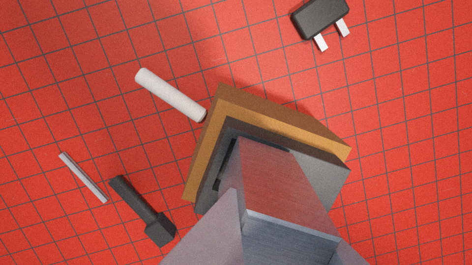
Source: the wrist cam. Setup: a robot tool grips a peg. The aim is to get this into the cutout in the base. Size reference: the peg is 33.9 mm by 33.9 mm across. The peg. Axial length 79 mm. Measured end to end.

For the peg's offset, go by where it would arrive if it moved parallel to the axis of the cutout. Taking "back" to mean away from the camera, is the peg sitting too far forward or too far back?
too far forward

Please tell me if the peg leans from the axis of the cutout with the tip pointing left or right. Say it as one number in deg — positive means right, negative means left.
1

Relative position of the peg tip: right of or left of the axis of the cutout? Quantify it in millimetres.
right, 4.1 mm

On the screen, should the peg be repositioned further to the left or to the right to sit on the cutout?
It should be repositioned further to the left.

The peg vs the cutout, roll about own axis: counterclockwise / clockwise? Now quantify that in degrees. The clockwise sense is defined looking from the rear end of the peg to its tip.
counterclockwise, 1 deg

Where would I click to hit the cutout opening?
(249, 173)

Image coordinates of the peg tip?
(255, 169)

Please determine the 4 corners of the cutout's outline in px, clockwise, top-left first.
(232, 137), (287, 157), (264, 206), (211, 189)

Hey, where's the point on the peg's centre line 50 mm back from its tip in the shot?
(265, 217)

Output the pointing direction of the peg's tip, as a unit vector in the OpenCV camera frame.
[-0.02, -0.29, 0.96]

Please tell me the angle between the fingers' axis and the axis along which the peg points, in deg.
0 deg

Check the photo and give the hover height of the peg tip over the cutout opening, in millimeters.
2.1 mm

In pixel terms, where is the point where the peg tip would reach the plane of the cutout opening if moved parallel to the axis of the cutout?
(254, 168)

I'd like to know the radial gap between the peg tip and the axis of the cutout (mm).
5.0 mm

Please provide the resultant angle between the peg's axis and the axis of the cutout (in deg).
1 deg
